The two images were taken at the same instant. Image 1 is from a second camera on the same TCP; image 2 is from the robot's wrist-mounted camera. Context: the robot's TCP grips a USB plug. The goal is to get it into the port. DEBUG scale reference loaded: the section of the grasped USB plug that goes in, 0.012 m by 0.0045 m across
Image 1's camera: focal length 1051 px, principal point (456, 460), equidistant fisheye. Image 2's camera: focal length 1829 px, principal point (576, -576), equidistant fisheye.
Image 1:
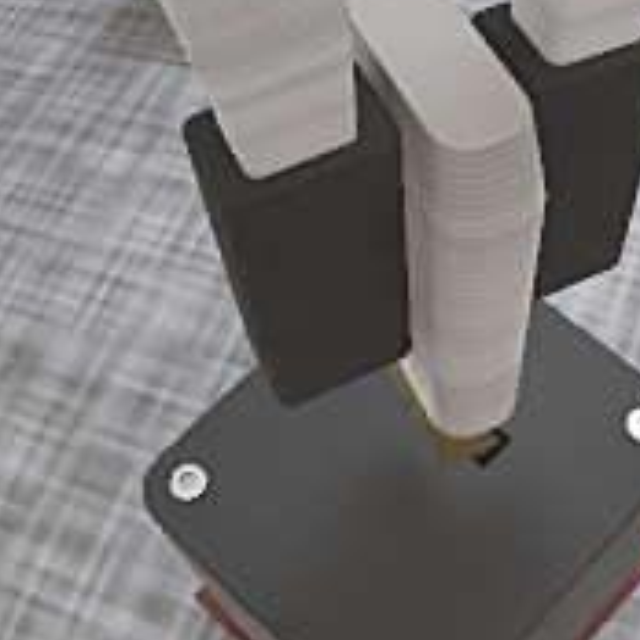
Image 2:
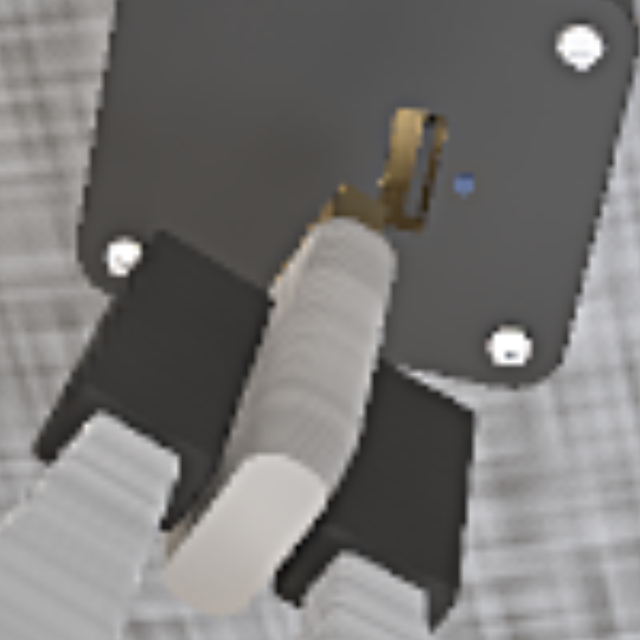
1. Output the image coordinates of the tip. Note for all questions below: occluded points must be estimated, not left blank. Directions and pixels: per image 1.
(436, 407)
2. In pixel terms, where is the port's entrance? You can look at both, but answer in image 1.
(455, 419)
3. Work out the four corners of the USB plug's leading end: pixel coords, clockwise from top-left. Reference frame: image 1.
(387, 365), (429, 346), (488, 450), (444, 470)
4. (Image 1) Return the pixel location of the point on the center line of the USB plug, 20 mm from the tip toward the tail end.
(436, 294)
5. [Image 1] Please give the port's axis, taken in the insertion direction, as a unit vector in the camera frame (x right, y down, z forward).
[0.01, 0.40, 0.91]
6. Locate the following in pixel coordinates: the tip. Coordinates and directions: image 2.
(331, 244)
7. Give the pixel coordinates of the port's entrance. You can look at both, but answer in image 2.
(410, 171)
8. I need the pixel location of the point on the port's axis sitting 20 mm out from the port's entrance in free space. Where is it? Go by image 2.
(391, 256)
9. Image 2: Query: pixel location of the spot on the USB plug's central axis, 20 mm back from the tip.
(298, 352)
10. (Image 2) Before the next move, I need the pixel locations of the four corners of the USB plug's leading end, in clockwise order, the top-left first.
(344, 179), (389, 206), (318, 305), (274, 279)
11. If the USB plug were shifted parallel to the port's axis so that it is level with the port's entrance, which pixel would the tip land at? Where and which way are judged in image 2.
(349, 184)
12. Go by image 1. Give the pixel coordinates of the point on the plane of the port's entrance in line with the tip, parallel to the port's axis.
(440, 468)
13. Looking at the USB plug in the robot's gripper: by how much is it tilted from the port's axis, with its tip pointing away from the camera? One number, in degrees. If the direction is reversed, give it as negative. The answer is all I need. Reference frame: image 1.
1
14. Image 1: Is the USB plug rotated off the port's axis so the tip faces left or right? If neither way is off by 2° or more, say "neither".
neither
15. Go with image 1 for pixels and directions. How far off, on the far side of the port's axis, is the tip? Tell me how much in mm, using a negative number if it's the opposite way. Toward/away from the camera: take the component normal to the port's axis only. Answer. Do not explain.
-5.6
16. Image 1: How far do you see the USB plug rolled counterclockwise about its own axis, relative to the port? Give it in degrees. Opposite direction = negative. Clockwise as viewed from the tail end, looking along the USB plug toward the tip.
-21
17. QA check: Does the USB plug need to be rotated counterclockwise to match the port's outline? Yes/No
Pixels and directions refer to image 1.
Yes
